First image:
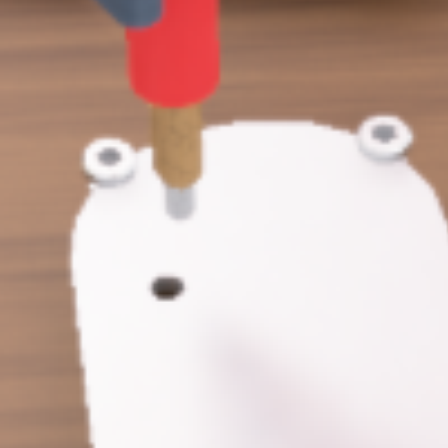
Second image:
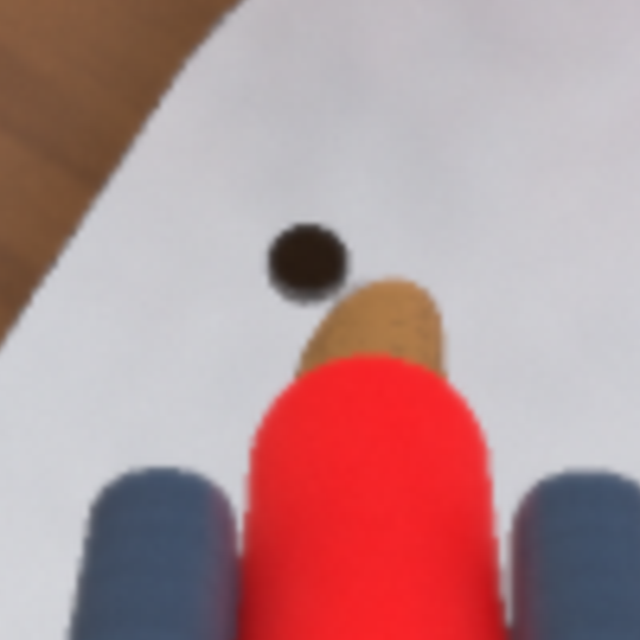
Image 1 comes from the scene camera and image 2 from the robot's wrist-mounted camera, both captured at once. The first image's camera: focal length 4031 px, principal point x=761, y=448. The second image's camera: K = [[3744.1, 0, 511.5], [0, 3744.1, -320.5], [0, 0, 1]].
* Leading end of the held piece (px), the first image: x=180, y=211
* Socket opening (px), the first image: x=167, y=287
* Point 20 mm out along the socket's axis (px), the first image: x=159, y=162
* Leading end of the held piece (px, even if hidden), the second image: x=366, y=313
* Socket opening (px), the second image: x=308, y=264
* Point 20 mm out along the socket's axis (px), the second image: x=300, y=398
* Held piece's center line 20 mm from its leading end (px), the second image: x=369, y=464
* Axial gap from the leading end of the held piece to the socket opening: 10.0 mm
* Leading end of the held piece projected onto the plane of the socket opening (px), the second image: x=367, y=252
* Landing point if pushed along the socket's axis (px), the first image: x=183, y=272
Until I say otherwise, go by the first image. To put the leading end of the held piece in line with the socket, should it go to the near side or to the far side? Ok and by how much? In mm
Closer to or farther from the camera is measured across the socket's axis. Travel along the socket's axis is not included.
2.2 mm to the near side
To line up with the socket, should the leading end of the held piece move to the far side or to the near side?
Near side
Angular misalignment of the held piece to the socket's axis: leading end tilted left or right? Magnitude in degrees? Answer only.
0°
